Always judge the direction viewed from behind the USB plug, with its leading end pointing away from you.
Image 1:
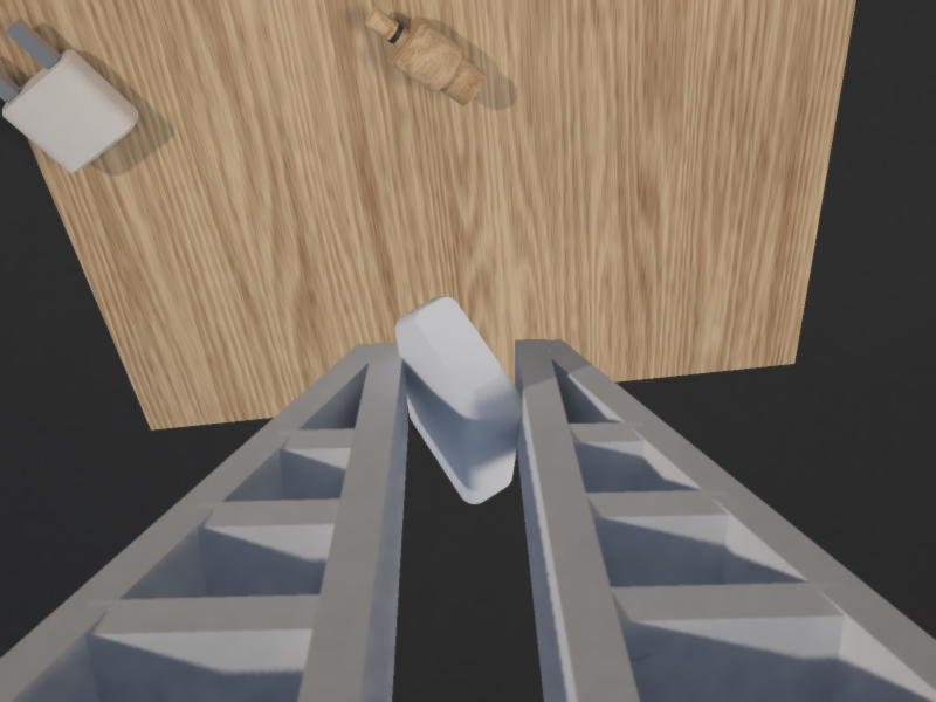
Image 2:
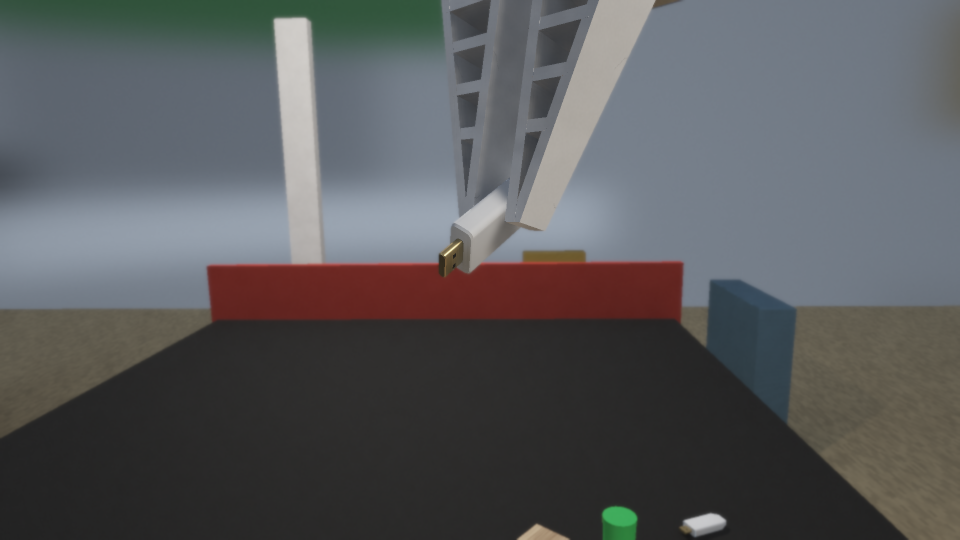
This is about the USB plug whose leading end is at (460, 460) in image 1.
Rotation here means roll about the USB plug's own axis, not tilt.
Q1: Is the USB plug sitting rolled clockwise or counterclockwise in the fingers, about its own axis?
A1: counterclockwise
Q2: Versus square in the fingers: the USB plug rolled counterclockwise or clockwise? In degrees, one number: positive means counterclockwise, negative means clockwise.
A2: +31
